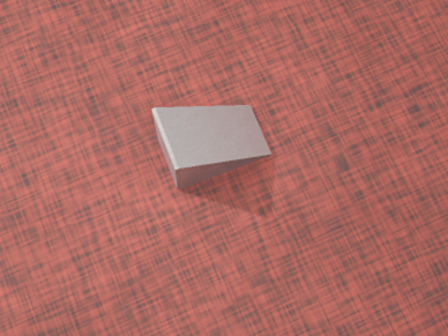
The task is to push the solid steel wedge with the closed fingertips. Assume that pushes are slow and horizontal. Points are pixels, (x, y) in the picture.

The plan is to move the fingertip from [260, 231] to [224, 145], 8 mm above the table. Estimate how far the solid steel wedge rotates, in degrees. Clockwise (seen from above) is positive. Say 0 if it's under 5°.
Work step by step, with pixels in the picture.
In the picture, it goes mostly up.
The center of mass is at [201, 144]. Projected to the push's height, it's at [200, 148].
The push's line passes right of the center of mass.
Pushing up, right of the center of mass, turns it counterclockwise.
Answer: -36
